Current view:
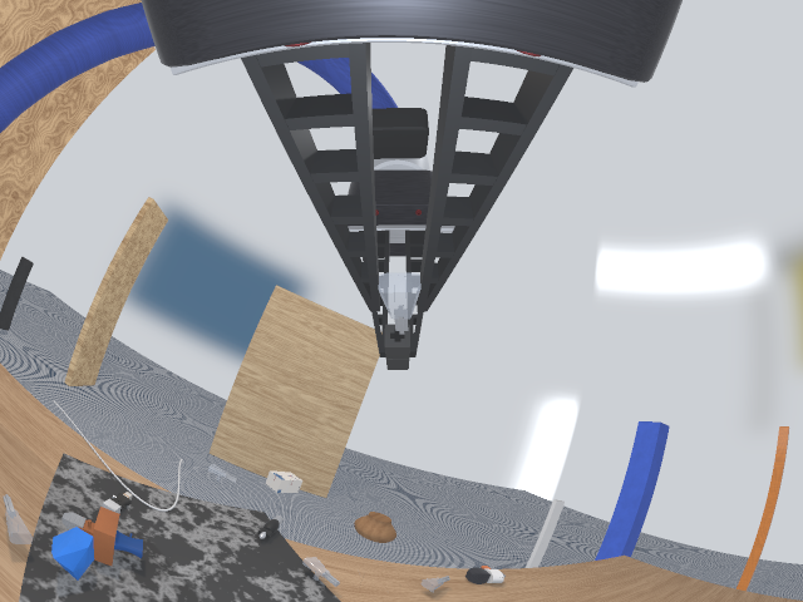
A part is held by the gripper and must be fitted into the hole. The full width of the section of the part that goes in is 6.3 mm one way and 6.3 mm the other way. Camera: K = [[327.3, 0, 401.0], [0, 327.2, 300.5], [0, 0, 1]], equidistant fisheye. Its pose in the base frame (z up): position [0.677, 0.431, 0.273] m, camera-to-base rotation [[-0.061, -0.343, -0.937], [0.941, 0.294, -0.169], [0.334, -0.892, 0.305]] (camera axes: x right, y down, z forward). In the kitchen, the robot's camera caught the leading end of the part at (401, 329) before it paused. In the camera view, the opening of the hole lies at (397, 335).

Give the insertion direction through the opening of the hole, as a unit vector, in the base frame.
[-0.98, 0.00, -0.19]
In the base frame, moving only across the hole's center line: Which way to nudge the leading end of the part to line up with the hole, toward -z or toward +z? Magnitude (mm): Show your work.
Move to the right ≈ -2.2 mm, along [-0.07, 0.94, 0.34]
Move further from the camera ≈ -3.0 mm, along [-0.18, -0.34, 0.92]
z: -2.2 × 0.34 + -3.0 × 0.92 = -3.5 mm
Answer: 3.5 mm -z
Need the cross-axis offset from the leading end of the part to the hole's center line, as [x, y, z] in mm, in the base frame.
[0.7, -1.1, -3.5]
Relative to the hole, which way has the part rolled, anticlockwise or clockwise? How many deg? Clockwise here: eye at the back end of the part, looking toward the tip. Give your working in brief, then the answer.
Across its tip, its midline runs from (395, 329) to (408, 329)
Matched to the hole, that would run from (395, 329) to (408, 329)
So it's rolled about 0°
Answer: 0°
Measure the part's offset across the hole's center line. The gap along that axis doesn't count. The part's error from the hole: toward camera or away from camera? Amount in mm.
Away from camera, 3.0 mm.
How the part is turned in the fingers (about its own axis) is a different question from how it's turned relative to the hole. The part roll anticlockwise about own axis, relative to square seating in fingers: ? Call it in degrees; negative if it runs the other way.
0
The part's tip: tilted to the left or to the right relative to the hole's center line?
right
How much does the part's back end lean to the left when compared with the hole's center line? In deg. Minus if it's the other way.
2
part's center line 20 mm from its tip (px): (400, 309)
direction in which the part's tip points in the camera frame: [0.03, 0.53, 0.85]
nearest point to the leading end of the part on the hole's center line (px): (397, 334)
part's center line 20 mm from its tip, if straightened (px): (402, 310)
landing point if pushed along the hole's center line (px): (401, 330)
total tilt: 2°
